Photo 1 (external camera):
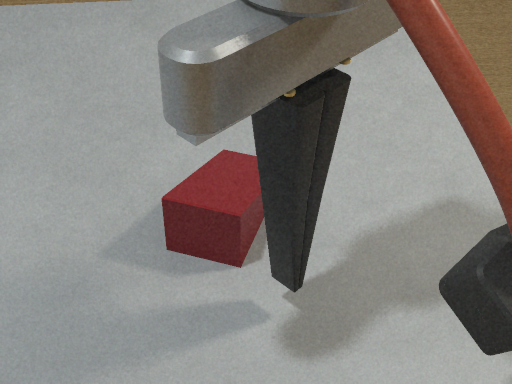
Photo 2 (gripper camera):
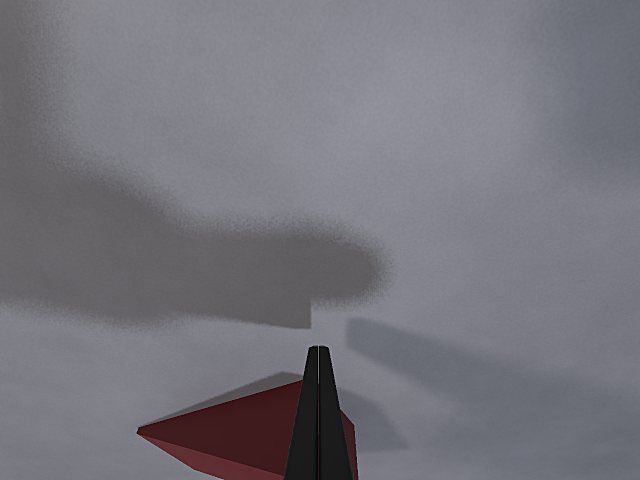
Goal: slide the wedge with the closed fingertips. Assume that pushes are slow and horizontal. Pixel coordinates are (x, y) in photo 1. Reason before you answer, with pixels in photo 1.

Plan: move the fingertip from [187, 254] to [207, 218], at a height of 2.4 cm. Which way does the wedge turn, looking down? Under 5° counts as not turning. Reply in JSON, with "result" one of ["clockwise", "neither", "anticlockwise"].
Center of mass: [223, 202]
The line of the push goes through the center of mass.
That leaves almost no lever to turn it.
Answer: {"result": "neither"}
